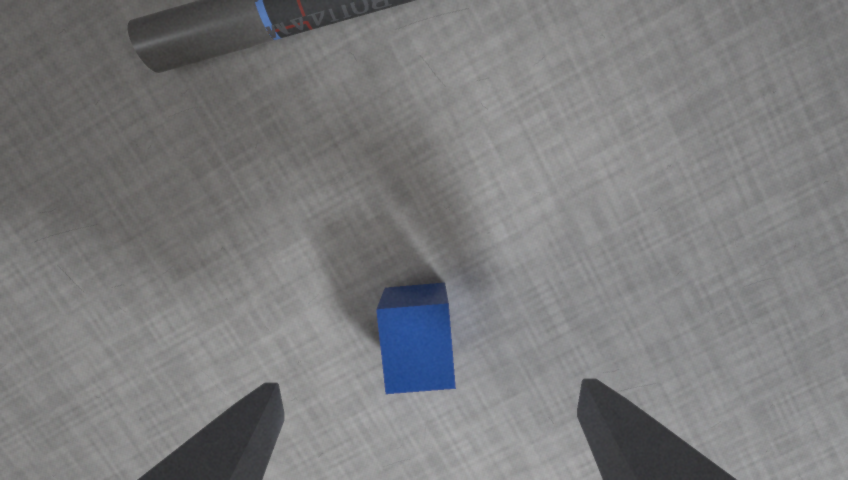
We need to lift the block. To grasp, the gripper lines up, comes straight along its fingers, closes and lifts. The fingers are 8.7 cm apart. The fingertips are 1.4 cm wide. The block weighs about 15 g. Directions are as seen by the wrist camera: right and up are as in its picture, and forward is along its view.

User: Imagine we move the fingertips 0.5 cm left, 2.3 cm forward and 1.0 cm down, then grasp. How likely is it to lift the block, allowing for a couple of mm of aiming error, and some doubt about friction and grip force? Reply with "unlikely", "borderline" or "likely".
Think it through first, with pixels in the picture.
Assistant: Open fingertips: (290, 402) and (541, 399)
Their height above the table: 1.4 cm
Way in: clear.
Between the pads: nothing. They close 0.2 cm to the side of it.
Answer: unlikely
